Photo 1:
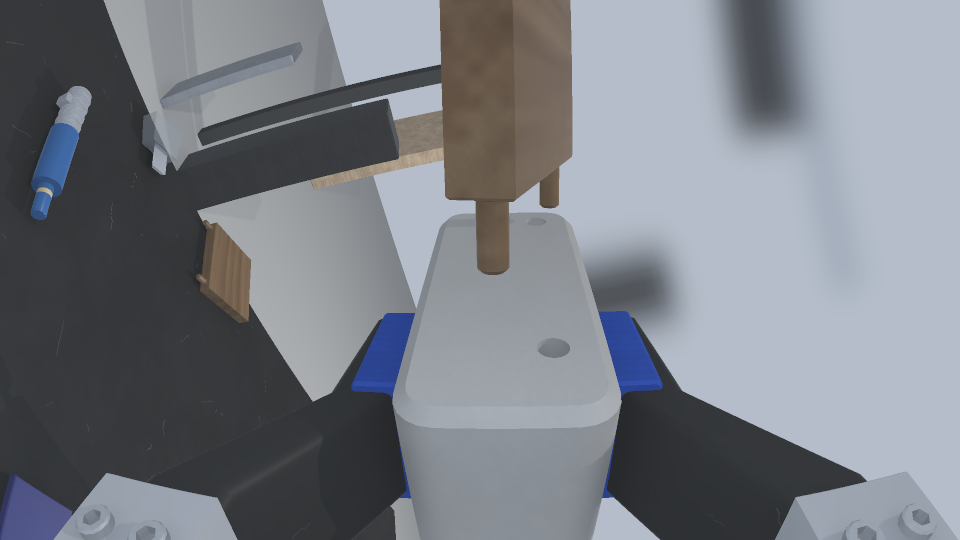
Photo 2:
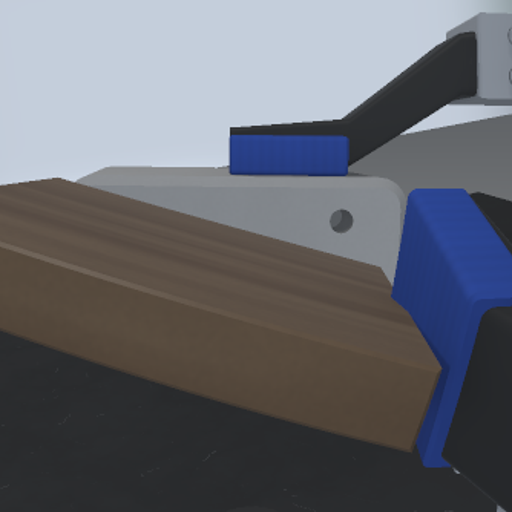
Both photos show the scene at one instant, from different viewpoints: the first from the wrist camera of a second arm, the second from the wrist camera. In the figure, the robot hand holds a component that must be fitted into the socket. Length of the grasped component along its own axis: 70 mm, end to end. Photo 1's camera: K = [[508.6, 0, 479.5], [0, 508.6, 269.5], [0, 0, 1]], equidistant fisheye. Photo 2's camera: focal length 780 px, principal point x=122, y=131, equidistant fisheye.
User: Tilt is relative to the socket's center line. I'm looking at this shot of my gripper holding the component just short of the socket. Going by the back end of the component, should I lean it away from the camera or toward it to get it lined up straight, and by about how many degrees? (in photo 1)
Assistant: Toward the camera, 10°
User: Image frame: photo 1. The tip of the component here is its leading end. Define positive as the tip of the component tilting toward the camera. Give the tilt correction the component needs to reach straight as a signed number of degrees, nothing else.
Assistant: -10
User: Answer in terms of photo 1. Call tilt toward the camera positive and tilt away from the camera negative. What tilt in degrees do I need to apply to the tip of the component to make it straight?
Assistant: -10°
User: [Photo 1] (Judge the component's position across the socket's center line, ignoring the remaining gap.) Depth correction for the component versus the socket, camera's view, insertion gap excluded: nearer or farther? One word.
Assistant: nearer
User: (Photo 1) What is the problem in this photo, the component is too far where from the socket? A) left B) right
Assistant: A
